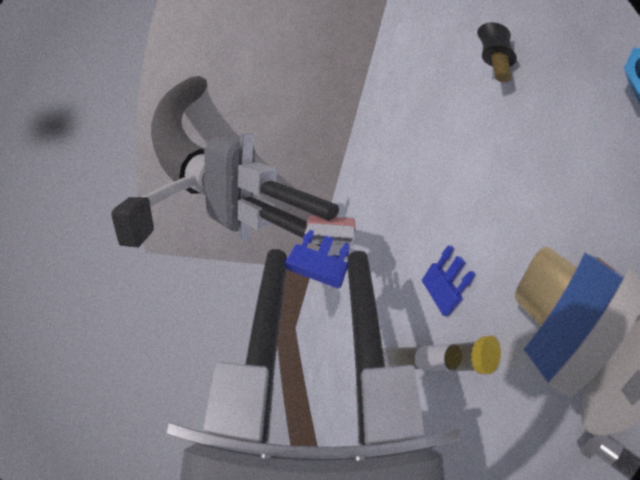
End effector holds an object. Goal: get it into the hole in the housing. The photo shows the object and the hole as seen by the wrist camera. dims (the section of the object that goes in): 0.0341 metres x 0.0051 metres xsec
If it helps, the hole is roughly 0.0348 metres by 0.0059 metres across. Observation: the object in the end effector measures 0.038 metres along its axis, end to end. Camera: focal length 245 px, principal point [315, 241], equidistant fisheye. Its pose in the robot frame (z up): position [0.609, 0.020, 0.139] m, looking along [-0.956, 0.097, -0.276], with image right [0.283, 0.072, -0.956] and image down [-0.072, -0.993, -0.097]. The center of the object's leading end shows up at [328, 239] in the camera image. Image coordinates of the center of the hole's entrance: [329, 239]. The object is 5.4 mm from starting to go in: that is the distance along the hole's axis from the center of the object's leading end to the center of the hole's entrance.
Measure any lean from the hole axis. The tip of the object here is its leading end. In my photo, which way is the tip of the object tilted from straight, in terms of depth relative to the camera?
Toward the camera

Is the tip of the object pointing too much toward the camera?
Yes

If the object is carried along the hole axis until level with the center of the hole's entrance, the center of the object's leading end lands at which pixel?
[329, 235]

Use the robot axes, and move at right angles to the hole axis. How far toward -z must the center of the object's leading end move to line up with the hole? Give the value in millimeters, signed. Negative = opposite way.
0.6

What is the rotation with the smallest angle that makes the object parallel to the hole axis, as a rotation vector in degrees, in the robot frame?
[0, 9, 15]

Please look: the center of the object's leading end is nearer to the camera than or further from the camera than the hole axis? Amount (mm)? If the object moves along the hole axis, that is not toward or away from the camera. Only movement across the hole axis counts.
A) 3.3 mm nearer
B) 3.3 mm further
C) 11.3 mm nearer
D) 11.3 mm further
A

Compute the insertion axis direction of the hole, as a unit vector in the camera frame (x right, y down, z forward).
[0.12, -0.43, 0.89]

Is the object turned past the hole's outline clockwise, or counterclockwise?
clockwise

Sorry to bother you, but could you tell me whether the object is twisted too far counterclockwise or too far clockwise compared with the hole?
Clockwise

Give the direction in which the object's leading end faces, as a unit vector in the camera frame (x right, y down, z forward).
[0.30, -0.61, 0.73]

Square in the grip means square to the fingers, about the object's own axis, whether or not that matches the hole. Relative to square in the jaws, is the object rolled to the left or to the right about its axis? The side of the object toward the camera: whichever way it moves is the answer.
Right

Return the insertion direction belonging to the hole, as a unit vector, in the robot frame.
[-0.79, 0.52, -0.32]

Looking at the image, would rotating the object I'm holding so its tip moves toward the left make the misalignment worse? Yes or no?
No

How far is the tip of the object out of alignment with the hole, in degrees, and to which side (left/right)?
9 degrees, right

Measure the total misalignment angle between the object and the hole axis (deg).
18°
